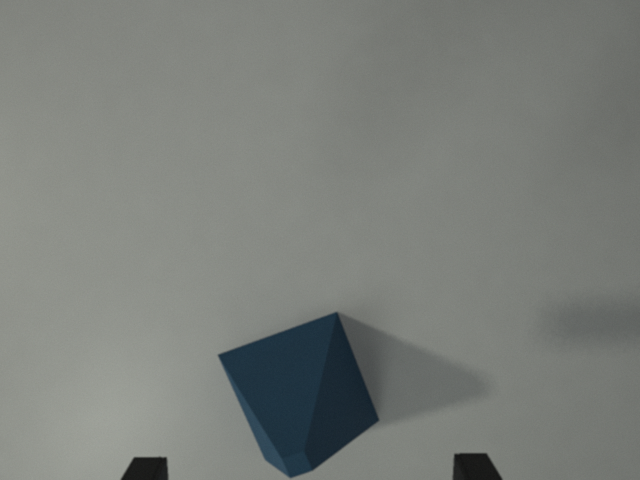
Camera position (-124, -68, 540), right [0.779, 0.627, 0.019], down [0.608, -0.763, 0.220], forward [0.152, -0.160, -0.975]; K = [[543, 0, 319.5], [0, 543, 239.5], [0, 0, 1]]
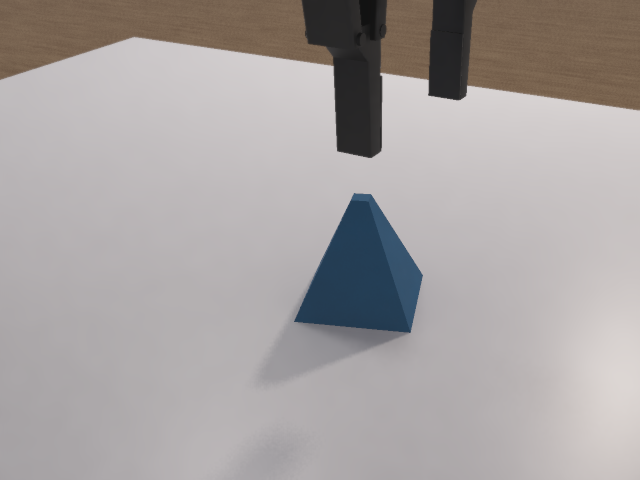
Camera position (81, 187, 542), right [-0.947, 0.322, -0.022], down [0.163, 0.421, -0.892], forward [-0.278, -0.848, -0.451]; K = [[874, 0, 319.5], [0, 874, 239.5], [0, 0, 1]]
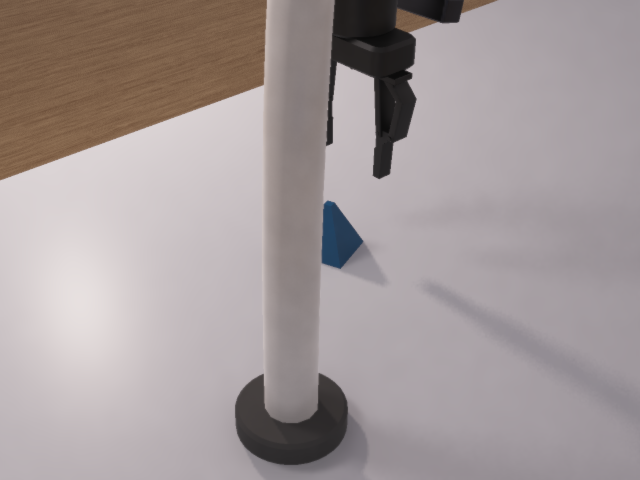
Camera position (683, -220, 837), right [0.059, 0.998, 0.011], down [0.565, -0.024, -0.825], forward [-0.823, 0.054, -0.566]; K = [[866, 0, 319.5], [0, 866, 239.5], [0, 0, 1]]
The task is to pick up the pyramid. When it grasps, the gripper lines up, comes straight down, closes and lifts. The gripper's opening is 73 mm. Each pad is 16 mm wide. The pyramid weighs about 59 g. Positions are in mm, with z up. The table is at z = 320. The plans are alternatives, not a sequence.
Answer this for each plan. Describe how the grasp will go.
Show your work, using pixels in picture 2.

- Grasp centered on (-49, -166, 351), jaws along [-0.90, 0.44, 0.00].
Open fingertips: (273, 237) and (423, 242)
Their height above the table: 31 mm
Way in: clear.
The fingers overlap it by 23 mm from their tips.
Width at the pads: 28 mm
Once gripped, the pads press on it about 25° from head-on.
Weight: about 59 g
Center of mass: (361, 269), 1 mm horizontally from the middle of where it's gripped
The pads can hold that.
Answer: It's held firmly, and lifts cleanly.

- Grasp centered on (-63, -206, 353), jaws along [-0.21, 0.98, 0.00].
Open fingertips: (312, 178) and (387, 226)
Their height above the table: 33 mm
Way in: a finger hits the pyramid at (378, 205).
Answer: A finger hits the pyramid on the way in.
